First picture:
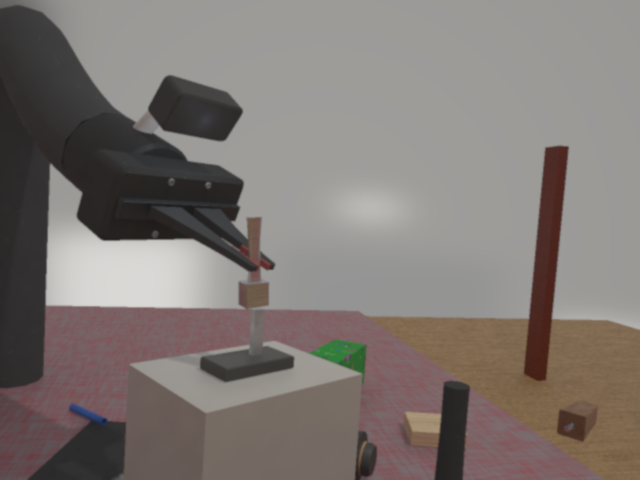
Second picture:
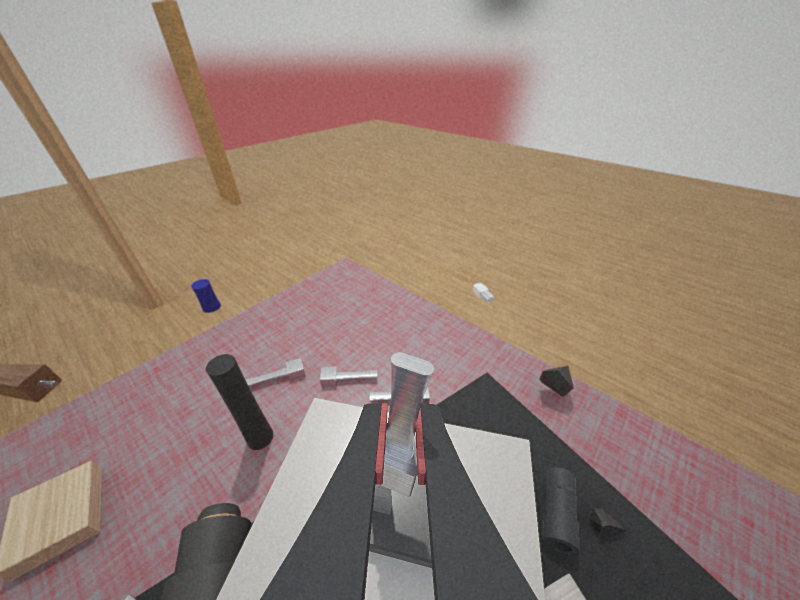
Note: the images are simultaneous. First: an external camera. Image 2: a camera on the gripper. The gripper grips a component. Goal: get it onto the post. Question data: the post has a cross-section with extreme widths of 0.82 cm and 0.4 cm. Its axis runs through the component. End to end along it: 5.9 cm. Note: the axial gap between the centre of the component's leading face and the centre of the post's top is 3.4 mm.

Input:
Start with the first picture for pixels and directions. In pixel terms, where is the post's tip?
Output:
(258, 309)

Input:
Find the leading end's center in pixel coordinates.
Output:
(253, 305)

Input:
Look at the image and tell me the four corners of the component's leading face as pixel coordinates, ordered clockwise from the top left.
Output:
(237, 304), (260, 301), (269, 305), (246, 309)

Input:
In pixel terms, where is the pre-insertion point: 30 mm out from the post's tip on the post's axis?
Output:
(261, 264)

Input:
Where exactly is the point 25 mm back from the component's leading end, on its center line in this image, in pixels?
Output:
(253, 268)

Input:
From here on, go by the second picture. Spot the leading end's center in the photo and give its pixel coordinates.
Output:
(393, 470)

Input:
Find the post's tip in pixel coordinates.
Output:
(378, 476)

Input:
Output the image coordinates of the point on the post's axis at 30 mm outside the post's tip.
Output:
(374, 434)

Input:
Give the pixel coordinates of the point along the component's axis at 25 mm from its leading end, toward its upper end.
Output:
(399, 434)

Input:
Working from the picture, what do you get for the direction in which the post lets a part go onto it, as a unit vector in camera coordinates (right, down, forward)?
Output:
[0.00, 0.78, 0.63]

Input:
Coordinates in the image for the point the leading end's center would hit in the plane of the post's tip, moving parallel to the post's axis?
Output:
(393, 474)

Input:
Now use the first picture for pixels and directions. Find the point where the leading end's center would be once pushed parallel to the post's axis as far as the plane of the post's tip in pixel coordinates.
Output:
(253, 310)

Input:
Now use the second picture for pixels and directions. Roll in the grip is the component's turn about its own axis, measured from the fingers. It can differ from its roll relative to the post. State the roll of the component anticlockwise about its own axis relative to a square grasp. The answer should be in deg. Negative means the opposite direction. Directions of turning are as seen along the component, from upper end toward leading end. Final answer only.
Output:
-19

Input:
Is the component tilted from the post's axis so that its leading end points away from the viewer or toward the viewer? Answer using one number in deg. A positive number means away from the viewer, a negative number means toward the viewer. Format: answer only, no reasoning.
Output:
0

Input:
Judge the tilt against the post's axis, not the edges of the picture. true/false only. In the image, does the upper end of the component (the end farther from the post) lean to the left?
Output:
false

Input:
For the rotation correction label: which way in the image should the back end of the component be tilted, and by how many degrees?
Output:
Left, 5°

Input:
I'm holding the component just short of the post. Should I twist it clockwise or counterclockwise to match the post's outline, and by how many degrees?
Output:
Counterclockwise, 8 degrees.

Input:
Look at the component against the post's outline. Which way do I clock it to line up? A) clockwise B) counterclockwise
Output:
B

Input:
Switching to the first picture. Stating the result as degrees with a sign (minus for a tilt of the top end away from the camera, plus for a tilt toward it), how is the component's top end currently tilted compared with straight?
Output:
+4°

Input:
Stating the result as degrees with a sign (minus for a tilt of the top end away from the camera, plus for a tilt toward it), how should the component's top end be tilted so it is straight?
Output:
-4°
